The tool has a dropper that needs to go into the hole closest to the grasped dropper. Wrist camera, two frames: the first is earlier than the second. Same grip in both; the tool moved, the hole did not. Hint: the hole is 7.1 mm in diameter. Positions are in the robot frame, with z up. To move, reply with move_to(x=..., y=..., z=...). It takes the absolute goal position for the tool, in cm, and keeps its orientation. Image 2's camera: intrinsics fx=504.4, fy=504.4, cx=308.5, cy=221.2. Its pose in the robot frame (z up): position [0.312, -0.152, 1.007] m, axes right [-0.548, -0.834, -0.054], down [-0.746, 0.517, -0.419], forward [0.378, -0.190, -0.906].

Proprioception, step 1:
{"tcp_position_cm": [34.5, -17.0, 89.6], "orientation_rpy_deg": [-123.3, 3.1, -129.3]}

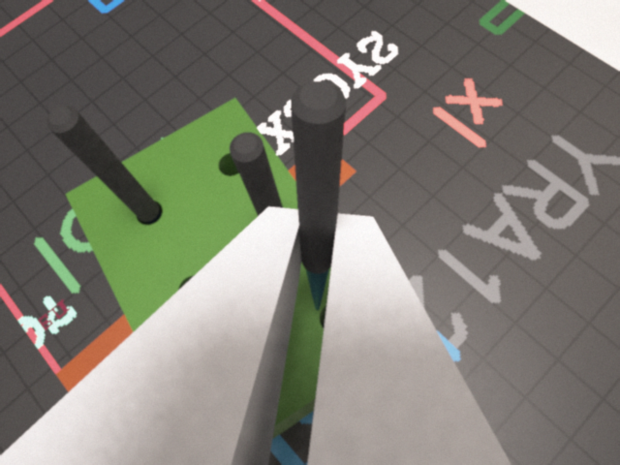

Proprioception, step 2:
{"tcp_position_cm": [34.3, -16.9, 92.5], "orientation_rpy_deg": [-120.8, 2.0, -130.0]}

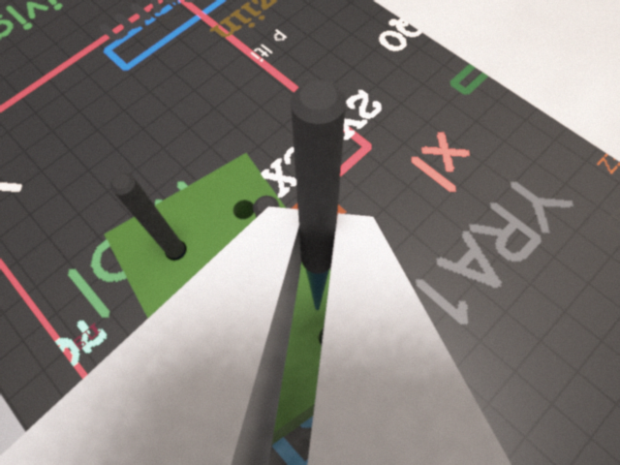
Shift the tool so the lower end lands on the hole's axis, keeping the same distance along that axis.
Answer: move_to(x=34.1, y=-17.1, z=92.5)
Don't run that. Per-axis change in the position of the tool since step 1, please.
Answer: [-0.2, 0.1, 2.9]
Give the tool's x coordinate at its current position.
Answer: 34.3
